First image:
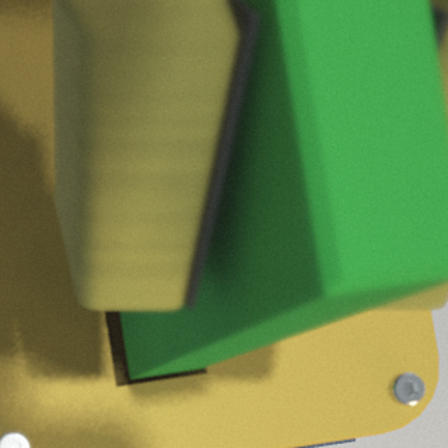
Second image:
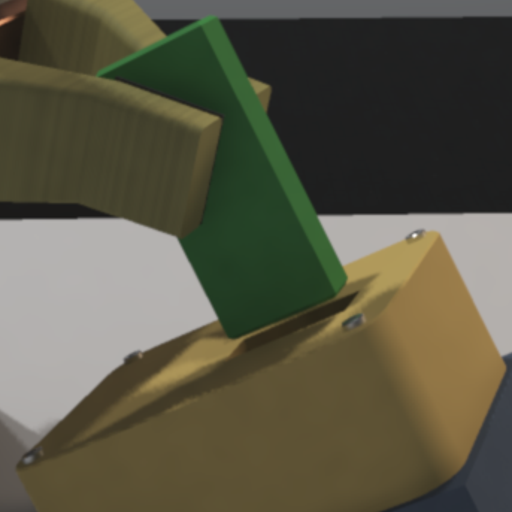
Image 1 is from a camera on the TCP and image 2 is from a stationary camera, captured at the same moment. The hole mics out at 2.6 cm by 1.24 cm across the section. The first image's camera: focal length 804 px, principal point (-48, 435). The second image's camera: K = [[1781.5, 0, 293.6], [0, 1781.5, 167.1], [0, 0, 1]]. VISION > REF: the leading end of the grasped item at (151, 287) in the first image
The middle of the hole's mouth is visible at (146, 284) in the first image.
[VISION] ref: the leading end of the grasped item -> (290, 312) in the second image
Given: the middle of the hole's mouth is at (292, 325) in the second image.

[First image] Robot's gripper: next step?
It's lined up and straight, so push it straight in.

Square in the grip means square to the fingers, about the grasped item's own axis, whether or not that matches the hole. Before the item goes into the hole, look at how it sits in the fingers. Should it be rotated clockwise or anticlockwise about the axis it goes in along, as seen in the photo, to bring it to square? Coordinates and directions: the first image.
It should be rotated clockwise.

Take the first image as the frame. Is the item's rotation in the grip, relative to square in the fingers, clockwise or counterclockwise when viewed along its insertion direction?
Counterclockwise
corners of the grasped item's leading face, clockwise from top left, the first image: (109, 211), (167, 202), (193, 363), (134, 372)
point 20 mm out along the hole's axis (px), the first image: (190, 246)
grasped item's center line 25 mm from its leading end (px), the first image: (213, 234)
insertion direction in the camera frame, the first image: [0.00, 0.03, 1.00]
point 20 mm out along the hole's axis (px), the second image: (244, 230)
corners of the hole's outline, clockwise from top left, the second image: (243, 339), (360, 289), (345, 310), (224, 361)
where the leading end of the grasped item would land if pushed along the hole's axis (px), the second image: (296, 324)
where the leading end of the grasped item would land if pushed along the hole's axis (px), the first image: (146, 291)

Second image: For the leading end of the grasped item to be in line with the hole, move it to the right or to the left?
left
